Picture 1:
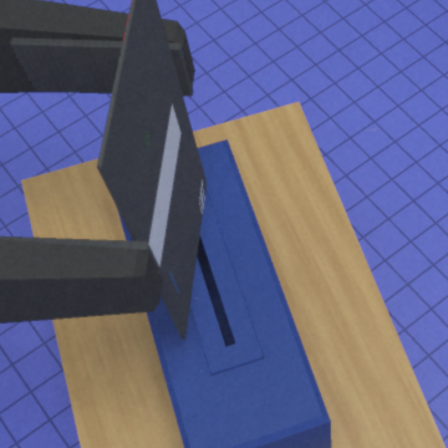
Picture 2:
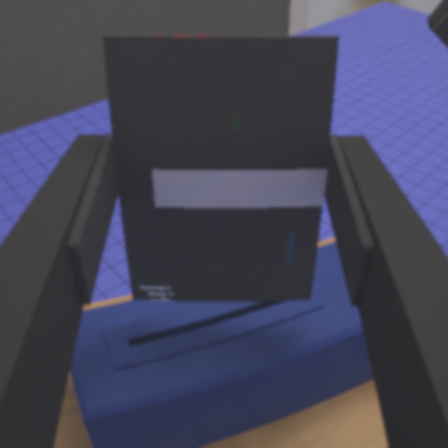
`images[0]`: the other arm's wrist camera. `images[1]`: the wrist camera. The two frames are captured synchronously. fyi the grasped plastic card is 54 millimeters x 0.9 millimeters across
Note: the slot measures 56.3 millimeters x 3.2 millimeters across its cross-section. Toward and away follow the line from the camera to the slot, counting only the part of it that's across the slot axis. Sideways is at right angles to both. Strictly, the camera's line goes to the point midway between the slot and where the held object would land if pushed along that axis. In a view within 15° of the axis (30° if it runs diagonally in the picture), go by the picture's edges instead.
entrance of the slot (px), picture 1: (205, 267)
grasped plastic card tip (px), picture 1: (195, 257)
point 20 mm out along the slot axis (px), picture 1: (194, 236)
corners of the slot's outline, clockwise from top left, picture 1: (177, 197), (187, 194), (235, 343), (225, 347)
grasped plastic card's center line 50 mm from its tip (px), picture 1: (160, 160)
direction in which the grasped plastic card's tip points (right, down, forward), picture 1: [0.00, 0.41, 0.91]
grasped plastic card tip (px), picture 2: (221, 301)
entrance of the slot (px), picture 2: (215, 320)
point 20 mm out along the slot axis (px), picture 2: (214, 277)
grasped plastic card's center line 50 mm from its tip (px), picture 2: (221, 168)
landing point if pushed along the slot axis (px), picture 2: (221, 322)
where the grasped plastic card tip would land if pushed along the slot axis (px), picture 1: (200, 273)
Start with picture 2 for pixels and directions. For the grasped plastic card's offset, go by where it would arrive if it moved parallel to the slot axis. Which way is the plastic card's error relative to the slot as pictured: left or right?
Right
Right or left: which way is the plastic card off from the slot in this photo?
It's off to the right.
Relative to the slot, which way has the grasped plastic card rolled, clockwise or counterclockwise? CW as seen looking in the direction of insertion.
clockwise
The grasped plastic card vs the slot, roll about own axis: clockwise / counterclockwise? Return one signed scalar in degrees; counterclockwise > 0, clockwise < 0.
-22
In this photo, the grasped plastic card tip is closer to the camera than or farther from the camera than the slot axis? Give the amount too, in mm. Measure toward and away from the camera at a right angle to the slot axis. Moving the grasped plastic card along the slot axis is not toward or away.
closer, 1.2 mm
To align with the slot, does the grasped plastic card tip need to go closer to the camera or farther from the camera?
farther
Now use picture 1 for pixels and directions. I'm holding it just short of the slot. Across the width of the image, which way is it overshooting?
To the left.
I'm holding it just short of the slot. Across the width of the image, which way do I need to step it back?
To the right.
